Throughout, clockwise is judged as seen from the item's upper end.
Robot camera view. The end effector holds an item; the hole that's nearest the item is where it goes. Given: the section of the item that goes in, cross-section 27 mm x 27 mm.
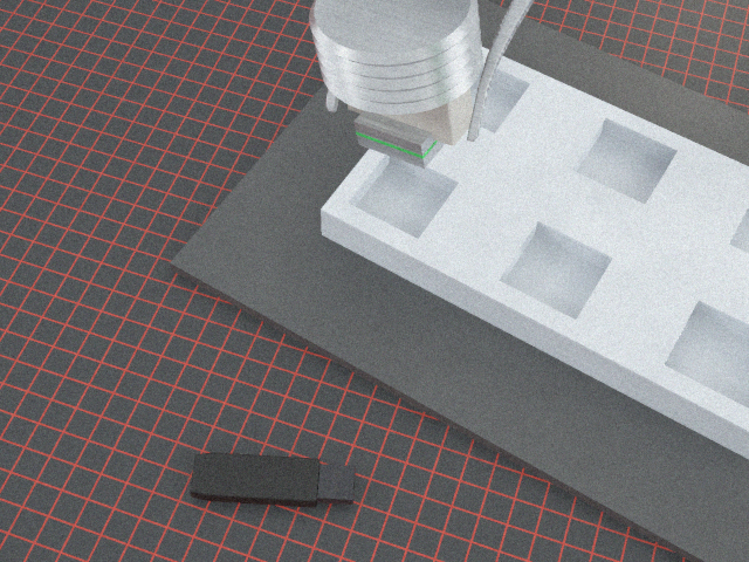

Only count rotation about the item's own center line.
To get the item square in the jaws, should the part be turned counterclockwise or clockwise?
counterclockwise
